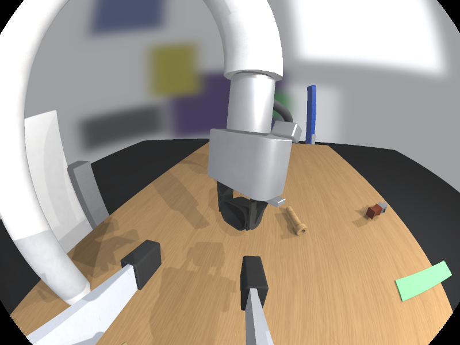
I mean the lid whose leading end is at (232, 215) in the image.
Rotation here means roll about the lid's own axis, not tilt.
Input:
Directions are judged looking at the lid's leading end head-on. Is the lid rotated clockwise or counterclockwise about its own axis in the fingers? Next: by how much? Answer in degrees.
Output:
5° counterclockwise
